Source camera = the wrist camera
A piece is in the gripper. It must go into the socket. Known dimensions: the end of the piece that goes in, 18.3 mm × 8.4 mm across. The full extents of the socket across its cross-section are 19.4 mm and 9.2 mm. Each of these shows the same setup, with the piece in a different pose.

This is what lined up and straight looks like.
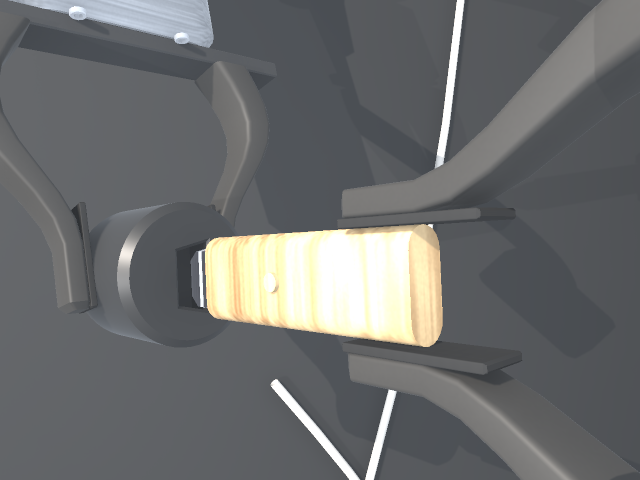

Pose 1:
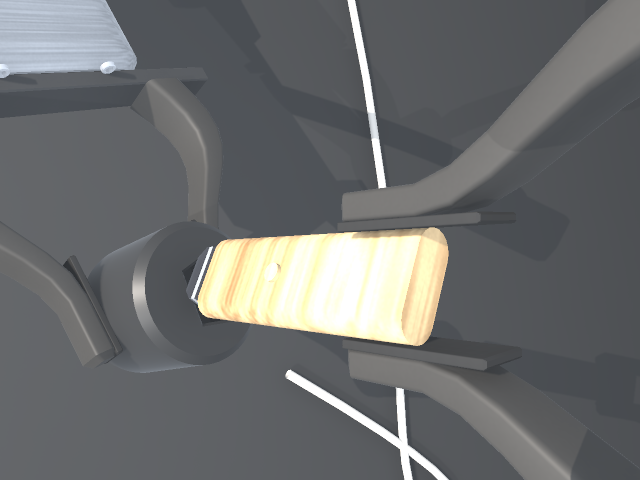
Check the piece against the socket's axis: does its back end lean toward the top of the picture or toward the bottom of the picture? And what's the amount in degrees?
down, 10 degrees
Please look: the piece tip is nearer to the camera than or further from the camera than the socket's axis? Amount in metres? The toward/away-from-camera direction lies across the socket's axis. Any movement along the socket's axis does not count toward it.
nearer, 0.0023 m
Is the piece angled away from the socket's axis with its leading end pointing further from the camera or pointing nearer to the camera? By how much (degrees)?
further, 6 degrees
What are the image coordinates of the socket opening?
x=207, y=292
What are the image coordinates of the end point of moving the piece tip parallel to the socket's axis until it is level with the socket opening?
x=196, y=279

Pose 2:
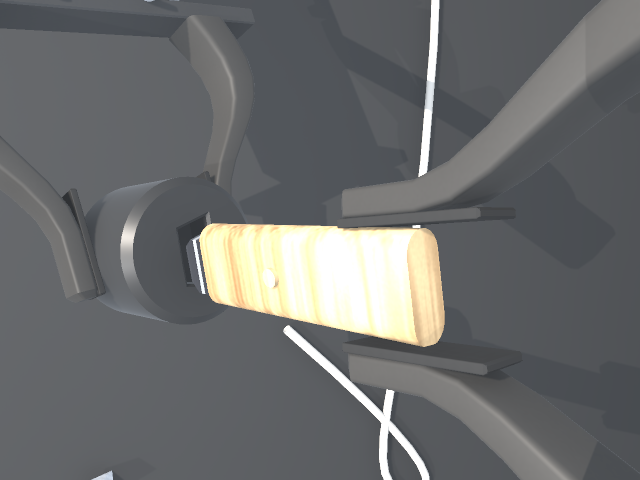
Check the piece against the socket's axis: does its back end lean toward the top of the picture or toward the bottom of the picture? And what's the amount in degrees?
down, 2 degrees
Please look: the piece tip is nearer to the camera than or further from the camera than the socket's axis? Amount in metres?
nearer, 0.0004 m
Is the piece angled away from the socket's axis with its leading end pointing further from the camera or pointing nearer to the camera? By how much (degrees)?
nearer, 1 degree
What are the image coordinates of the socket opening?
x=198, y=253
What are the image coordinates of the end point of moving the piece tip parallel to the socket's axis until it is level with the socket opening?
x=197, y=261

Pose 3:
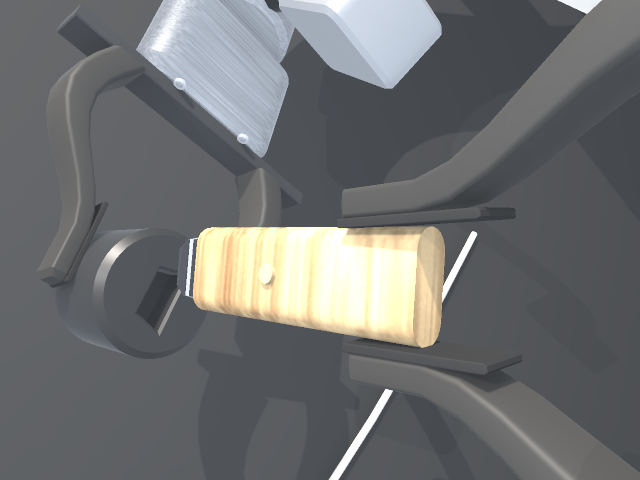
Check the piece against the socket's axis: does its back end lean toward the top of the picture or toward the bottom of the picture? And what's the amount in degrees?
down, 1 degree
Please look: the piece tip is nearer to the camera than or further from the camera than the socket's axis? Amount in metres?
nearer, 0.0074 m
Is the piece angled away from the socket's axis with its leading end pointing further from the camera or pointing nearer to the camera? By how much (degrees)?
nearer, 2 degrees
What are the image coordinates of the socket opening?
x=161, y=296
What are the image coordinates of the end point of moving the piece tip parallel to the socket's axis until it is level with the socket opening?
x=142, y=264

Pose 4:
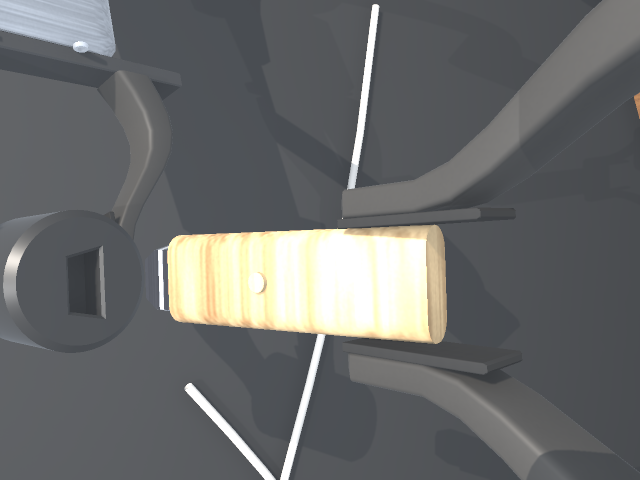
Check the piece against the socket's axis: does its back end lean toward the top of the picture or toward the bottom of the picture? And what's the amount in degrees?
0 degrees
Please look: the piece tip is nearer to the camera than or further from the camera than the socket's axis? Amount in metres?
further, 0.0033 m
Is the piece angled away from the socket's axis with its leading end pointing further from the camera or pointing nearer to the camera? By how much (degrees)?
nearer, 7 degrees
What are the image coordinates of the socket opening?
x=86, y=283
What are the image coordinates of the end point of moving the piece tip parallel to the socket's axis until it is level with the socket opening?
x=97, y=276

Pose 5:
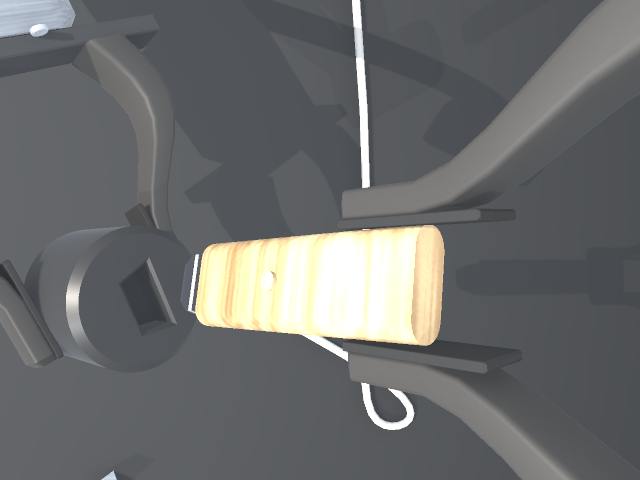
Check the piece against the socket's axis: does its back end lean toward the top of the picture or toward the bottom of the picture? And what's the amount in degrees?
up, 2 degrees
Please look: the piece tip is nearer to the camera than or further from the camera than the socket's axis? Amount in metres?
further, 0.0057 m
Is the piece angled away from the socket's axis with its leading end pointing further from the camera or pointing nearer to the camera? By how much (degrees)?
further, 1 degree
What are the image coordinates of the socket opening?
x=147, y=300
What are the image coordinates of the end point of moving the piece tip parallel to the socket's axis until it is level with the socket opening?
x=167, y=283

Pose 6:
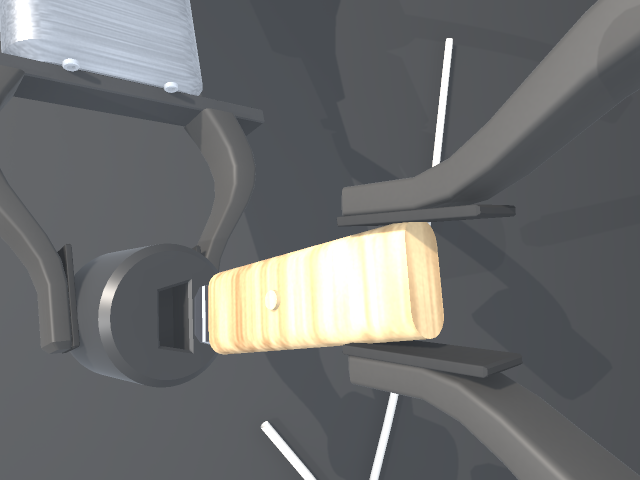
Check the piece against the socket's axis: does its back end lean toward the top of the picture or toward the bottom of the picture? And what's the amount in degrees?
up, 6 degrees
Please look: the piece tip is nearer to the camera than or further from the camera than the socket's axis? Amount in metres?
further, 0.0027 m
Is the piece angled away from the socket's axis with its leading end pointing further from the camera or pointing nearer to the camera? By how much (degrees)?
further, 1 degree
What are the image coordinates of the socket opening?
x=175, y=317
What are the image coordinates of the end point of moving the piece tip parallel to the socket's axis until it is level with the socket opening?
x=184, y=315

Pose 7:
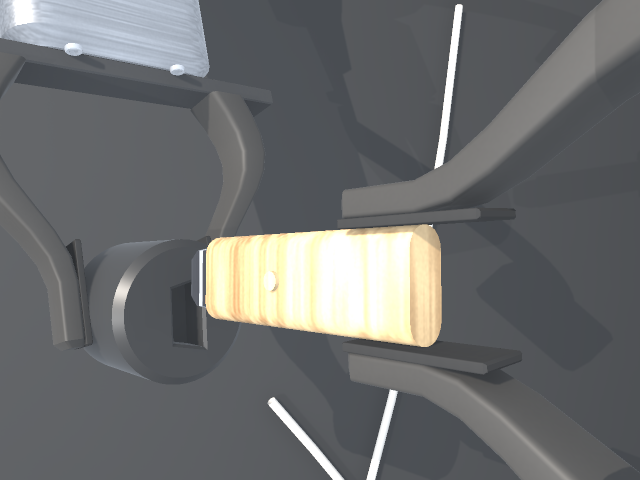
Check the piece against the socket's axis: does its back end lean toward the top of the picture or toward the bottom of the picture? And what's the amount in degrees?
0 degrees
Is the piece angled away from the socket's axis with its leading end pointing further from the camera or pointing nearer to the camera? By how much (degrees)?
0 degrees
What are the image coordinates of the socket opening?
x=188, y=314
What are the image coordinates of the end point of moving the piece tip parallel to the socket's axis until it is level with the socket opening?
x=190, y=277
